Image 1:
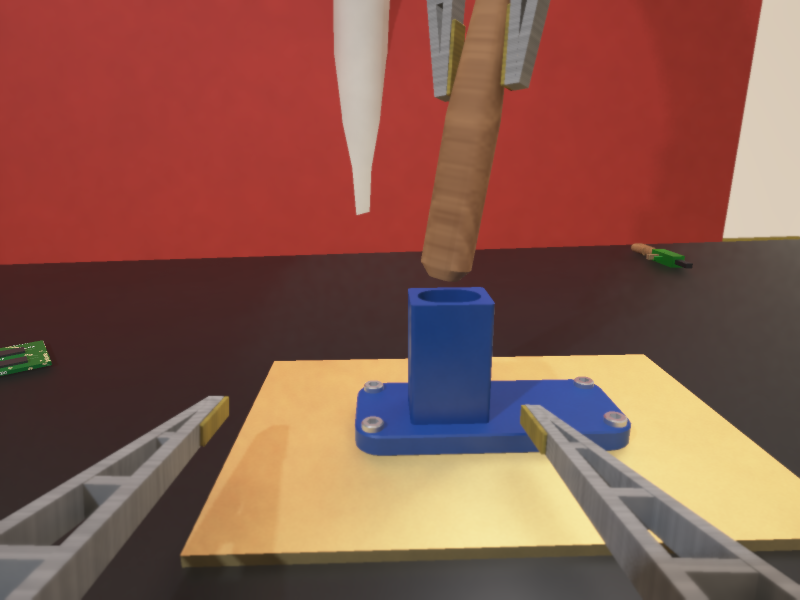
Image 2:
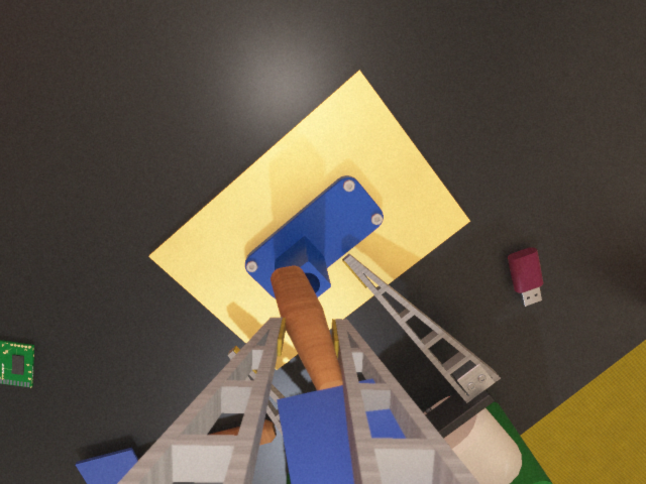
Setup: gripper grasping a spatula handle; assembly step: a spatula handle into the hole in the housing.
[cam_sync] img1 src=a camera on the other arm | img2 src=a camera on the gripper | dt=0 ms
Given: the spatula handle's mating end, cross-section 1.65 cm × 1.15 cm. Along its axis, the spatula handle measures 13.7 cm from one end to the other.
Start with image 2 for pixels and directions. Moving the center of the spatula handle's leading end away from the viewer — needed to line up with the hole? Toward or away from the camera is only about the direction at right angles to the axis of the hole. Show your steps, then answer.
Image 2: leading end at [286, 275], hole at [302, 288]
Image 1: leading end at [443, 277], hole at [449, 295]
Let g be the gap along the axis, d the offset away from image 2's camera, and s the offset to the right in image 2
s ≈ -7.4 mm
In image 2 it looks -6.9 mm out along the axis: 0.45 g + 0.89 d + 0.03 s = -6.9
In image 1 it looks 5.7 mm out along the axis: 0.96 g - 0.24 d - 0.14 s = 5.7
Solving: g = 2.6 mm, d = -8.8 mm
Answer: yes
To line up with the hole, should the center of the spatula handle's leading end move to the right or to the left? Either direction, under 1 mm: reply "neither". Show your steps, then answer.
Leading end at [286, 275], hole at [302, 288]
Gap along the axis ≈ 2.7 mm
Pushed straight in, it lands at [286, 273]
Its miss has a component of 14.9 px to the left
Scale that way ≈ 2.01 px/mm
Offset = 14.9 / 2.01 = 7.4 mm
Answer: right
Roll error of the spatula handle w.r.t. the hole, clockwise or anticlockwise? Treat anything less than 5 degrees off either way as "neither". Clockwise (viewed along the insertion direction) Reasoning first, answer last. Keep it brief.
Across its leading end, its midline runs from [276, 277] to [296, 273]
Matched to the hole, that would run from [279, 282] to [294, 268]
So it's rolled about 35° clockwise
Answer: clockwise
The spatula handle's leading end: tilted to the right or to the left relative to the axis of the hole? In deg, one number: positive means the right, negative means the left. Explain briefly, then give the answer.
Leading end at [286, 275]
50 mm back along its center line: [303, 317]
If it were straight, that would be at [287, 331]
The difference has a component of 16.7 px to the right
At about 2.67 px/mm, that's 16.7 / 2.67 = 6.3 mm
Its tail end leans asin(6.3 / 50) = 7° that way, so its leading end points to the left
Answer: -7
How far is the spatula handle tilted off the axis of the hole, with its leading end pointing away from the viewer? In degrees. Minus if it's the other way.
6
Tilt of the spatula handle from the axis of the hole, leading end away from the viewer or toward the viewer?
away
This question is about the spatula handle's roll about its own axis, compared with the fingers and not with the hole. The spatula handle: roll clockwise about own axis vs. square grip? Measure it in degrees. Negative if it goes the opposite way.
-8
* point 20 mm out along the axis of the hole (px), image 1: [450, 228]
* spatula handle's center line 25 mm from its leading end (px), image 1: [458, 198]
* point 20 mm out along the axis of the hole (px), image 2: [304, 307]
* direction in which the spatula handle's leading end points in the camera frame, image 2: [-0.21, -0.24, 0.95]
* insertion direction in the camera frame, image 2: [-0.09, -0.34, 0.93]
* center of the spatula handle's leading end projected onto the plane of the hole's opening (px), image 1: [443, 285]
